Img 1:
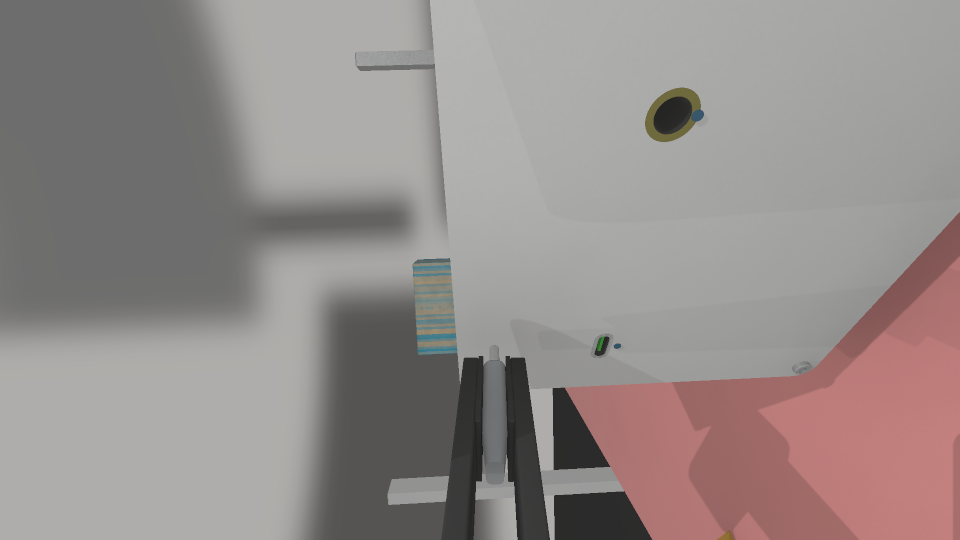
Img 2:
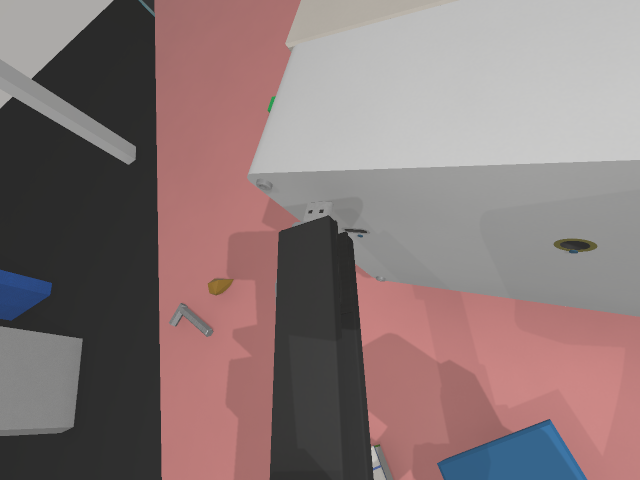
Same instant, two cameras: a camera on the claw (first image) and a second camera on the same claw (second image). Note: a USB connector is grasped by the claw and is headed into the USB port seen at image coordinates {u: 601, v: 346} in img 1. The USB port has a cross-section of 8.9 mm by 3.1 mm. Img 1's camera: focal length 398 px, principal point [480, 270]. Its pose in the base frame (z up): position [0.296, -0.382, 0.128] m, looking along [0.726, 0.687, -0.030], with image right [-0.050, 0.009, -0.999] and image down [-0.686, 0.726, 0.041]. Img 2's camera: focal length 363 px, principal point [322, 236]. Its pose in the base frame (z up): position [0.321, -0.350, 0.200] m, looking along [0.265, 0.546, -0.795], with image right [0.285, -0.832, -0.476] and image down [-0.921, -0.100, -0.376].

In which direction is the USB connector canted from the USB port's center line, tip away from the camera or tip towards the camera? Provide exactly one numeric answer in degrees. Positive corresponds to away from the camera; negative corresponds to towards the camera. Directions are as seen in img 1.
5
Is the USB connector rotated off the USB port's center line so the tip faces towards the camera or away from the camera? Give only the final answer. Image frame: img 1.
Away
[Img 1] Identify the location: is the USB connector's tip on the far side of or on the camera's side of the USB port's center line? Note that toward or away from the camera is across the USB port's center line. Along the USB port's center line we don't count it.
Camera's side
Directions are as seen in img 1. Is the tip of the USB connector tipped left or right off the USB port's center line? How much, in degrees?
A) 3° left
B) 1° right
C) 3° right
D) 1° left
C
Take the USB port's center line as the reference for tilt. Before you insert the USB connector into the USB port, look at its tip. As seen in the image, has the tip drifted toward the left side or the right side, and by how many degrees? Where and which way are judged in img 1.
The right side, 3 degrees
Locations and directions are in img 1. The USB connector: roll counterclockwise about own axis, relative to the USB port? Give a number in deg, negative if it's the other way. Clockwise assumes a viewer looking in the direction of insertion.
1
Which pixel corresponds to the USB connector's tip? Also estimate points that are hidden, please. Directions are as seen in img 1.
[494, 355]
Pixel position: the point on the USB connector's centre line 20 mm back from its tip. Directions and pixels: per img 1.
[494, 423]
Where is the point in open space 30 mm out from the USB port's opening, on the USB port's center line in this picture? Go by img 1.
[638, 452]
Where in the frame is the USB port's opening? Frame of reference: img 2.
[355, 230]
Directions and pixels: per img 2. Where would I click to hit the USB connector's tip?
[320, 203]
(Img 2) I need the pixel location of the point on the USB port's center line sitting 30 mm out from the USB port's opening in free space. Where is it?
[335, 313]
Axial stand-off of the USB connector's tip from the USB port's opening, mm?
4 mm
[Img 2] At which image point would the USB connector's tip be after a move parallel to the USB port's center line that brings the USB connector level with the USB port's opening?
[324, 189]
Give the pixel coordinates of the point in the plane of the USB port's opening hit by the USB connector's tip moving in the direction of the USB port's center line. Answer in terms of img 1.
[493, 341]
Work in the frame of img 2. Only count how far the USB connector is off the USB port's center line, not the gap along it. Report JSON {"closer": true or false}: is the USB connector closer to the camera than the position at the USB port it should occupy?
{"closer": true}
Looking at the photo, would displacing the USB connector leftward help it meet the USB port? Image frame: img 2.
No
